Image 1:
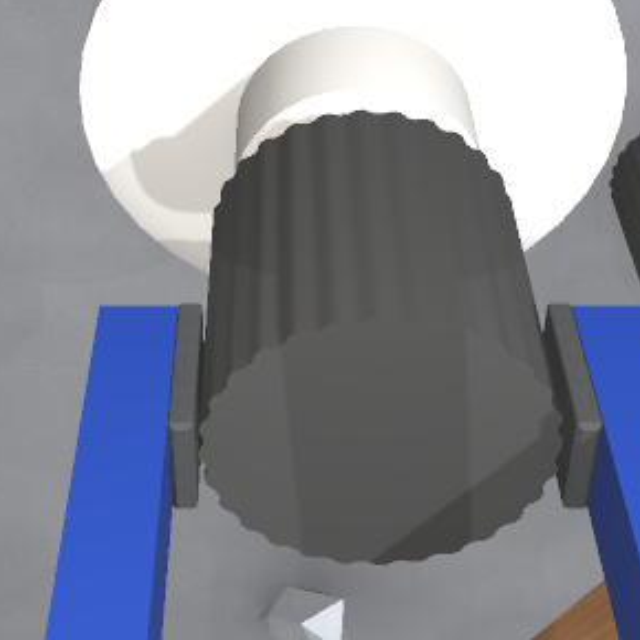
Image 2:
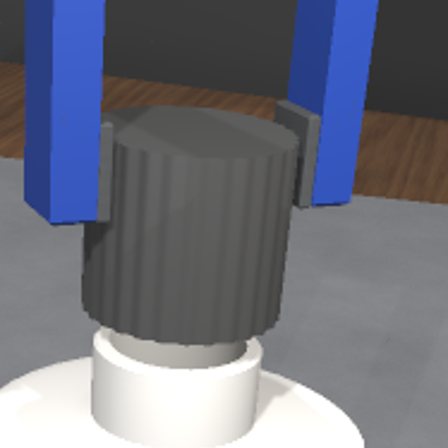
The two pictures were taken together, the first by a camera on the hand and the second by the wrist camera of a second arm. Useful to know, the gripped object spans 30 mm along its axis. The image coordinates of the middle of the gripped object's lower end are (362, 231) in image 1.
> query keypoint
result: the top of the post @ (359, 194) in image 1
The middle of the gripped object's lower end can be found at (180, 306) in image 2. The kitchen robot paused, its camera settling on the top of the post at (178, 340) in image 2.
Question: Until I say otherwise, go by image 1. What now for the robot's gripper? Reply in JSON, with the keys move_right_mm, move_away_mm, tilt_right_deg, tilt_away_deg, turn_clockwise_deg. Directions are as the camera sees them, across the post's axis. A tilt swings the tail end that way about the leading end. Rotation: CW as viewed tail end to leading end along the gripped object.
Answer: {"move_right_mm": 0.0, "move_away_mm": -0.1, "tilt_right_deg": 0, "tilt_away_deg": 0, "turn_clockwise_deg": 0}
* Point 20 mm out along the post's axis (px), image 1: (370, 320)
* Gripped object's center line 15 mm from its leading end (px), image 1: (370, 330)
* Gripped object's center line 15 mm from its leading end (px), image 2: (187, 221)
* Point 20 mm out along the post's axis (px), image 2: (186, 228)
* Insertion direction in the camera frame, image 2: [-0.08, 0.87, 0.49]
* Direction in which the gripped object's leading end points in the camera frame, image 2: [-0.08, 0.87, 0.49]
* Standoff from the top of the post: 6.3 mm
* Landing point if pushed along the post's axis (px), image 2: (178, 340)
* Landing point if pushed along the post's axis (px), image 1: (359, 194)
